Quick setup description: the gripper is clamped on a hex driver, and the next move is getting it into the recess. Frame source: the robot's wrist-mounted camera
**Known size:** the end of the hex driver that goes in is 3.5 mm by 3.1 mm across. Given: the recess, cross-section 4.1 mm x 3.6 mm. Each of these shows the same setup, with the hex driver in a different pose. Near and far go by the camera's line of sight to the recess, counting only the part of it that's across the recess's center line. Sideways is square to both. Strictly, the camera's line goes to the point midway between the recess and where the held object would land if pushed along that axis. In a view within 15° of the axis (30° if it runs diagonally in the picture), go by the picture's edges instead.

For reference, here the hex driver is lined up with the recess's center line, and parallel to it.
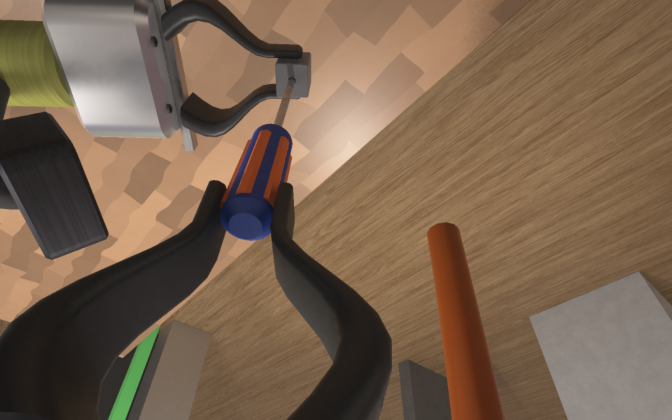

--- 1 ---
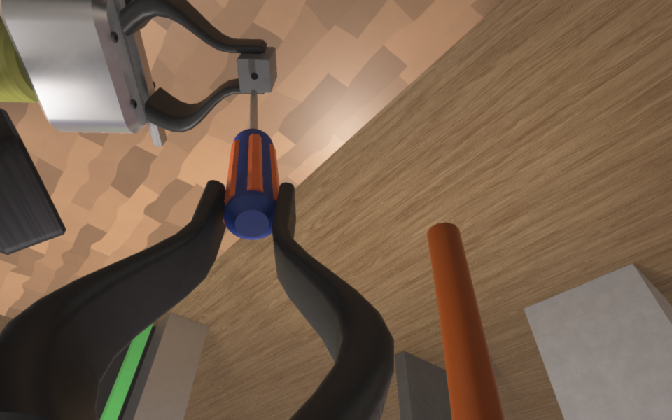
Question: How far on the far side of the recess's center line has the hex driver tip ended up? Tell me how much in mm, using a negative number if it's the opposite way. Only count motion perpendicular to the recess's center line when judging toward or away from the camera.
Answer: 5.9

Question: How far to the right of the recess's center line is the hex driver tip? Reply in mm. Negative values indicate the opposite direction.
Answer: 3.5

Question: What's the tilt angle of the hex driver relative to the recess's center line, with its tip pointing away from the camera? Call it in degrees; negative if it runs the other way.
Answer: 9

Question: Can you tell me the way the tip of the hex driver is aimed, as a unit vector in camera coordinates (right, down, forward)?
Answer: [-0.17, -0.54, 0.83]

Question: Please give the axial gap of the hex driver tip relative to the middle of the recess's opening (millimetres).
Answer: 4.8

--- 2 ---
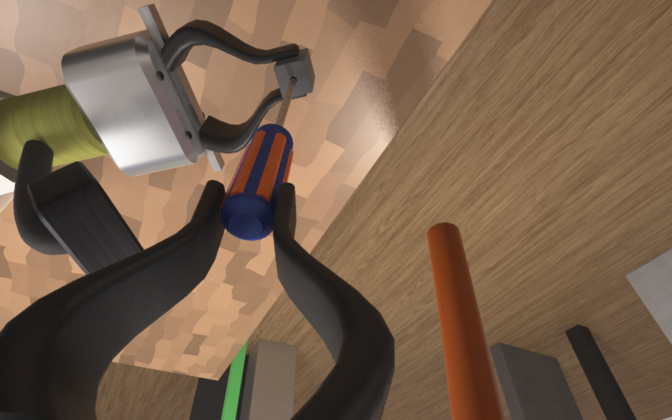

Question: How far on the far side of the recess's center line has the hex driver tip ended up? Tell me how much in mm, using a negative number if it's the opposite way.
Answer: 0.0

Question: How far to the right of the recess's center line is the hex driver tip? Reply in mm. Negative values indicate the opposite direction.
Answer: 0.1

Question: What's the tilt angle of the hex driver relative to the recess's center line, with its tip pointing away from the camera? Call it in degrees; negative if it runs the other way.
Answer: 0

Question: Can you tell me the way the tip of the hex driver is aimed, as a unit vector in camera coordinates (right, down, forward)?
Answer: [0.02, -0.58, 0.81]

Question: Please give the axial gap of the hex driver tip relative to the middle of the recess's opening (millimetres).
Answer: 2.2
